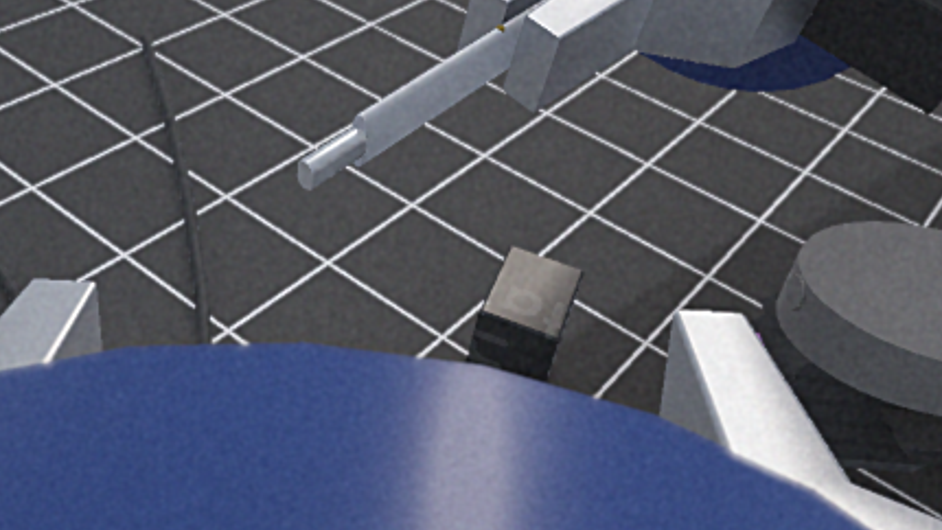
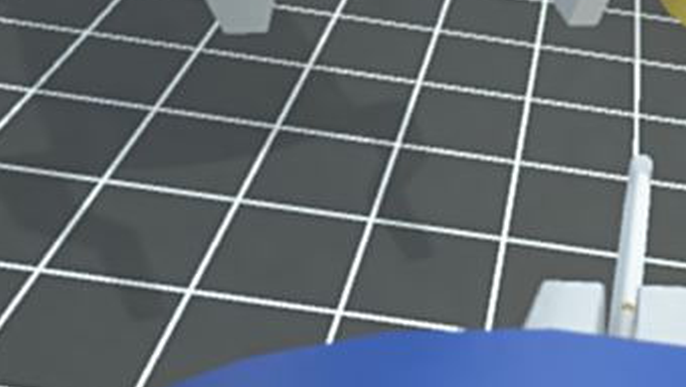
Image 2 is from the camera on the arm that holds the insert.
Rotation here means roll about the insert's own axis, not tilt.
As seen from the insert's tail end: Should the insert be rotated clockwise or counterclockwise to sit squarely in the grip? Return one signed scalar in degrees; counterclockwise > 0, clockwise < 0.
8
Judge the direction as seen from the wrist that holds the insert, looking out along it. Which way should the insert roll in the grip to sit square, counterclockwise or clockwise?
Counterclockwise
